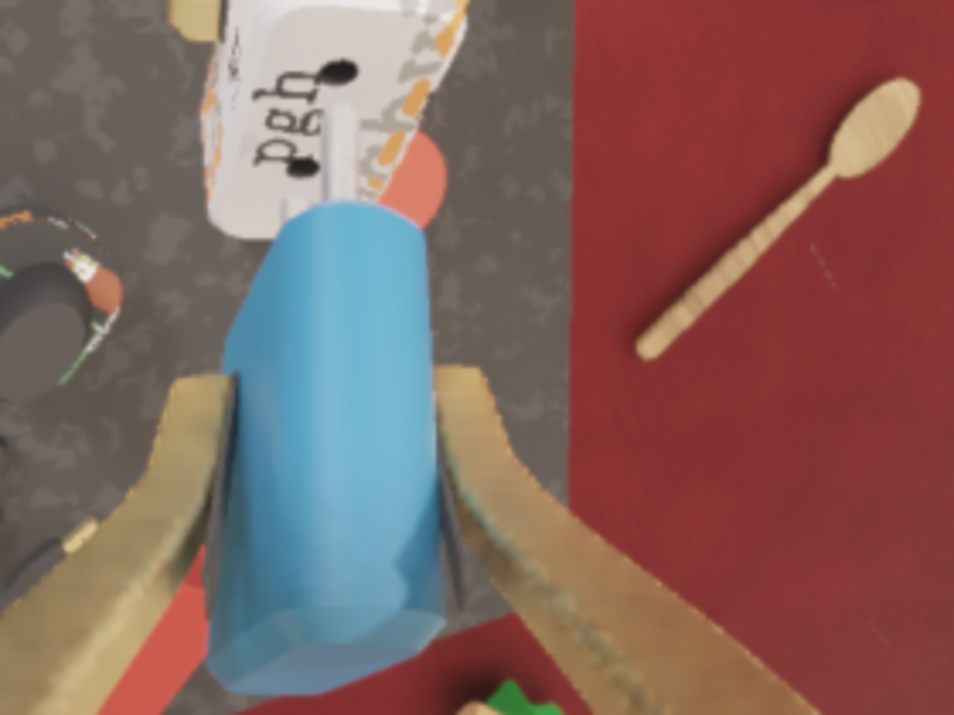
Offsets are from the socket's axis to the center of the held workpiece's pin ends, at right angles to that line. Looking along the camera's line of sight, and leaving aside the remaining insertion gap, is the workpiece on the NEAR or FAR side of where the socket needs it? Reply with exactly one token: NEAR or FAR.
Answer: FAR

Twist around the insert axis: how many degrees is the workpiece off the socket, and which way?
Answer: 4°, clockwise

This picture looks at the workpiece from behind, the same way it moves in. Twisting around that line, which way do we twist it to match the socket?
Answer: Counterclockwise.

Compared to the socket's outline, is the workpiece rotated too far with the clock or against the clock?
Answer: with

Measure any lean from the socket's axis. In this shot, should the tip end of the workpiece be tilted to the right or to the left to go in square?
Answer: It should be tilted to the left.

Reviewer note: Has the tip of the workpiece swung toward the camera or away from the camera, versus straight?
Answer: The tip has swung 3° away from the camera.

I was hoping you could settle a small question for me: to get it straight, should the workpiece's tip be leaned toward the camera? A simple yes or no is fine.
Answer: Yes

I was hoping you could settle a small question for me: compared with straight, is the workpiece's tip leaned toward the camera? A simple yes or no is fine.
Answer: No

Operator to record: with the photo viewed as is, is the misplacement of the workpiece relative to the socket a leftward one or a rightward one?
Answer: Leftward

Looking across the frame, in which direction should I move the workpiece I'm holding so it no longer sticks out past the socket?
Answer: To the right.

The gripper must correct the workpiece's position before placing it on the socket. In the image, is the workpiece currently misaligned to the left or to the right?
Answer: To the left

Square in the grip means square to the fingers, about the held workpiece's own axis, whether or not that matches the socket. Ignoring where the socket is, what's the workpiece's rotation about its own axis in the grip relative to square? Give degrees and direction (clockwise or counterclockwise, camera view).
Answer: 18° clockwise

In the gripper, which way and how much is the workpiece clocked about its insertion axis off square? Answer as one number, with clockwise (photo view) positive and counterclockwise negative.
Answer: 18°
